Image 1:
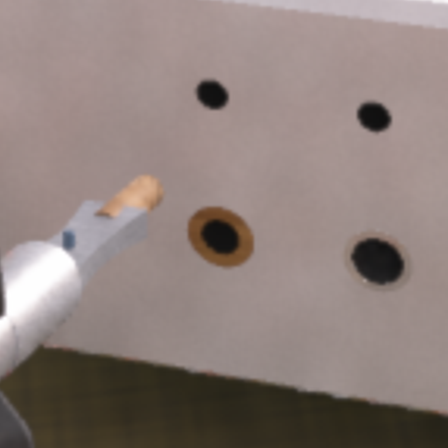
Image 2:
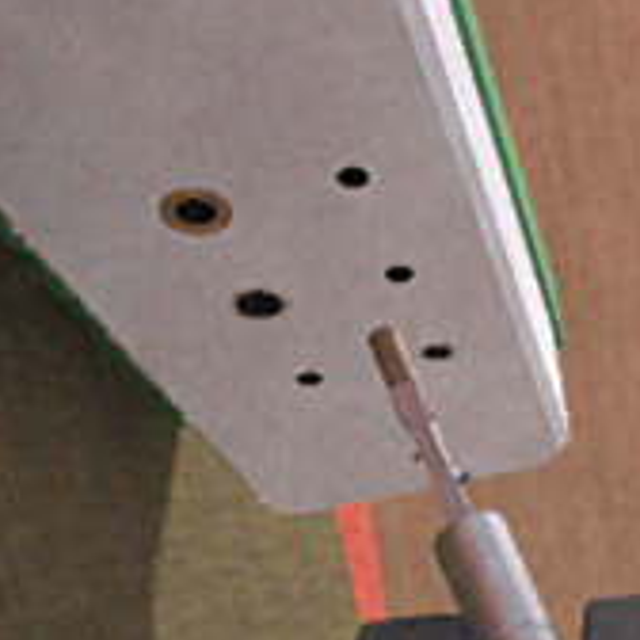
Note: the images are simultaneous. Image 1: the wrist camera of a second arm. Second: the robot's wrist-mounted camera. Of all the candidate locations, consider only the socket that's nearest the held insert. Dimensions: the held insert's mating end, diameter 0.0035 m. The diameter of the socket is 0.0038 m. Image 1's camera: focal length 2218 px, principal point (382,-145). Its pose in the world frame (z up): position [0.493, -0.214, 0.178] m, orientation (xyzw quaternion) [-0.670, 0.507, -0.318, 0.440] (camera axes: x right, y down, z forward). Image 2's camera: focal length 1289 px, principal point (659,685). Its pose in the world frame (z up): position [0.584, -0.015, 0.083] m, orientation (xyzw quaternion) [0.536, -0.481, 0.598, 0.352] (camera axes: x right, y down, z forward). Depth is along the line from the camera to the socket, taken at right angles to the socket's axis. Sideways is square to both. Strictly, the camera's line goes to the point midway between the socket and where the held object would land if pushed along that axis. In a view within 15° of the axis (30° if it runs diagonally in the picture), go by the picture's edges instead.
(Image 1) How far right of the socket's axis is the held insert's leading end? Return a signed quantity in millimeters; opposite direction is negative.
+0.4

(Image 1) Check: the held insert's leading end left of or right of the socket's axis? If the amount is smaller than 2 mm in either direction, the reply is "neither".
neither
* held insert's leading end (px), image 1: (148,190)
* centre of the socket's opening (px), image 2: (353,177)
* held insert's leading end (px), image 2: (382,336)
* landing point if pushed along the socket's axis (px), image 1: (219,89)
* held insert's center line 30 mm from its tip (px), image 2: (481,566)
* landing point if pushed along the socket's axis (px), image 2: (361,181)

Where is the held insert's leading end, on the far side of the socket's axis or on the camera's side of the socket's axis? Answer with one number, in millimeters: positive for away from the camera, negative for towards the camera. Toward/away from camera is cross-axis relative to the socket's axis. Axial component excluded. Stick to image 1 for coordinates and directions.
-1.1

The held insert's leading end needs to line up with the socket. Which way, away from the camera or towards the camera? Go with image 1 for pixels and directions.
away
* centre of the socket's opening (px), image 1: (212,94)

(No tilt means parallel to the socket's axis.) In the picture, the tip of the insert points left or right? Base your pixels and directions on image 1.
right

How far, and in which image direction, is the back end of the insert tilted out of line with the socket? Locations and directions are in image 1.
7° to the left

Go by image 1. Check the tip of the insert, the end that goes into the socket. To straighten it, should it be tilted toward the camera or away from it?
Toward the camera
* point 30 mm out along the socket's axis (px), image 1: (104,246)
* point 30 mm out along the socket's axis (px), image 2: (382,407)
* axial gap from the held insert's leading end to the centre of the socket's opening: 20.7 mm
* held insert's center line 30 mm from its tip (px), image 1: (22,299)
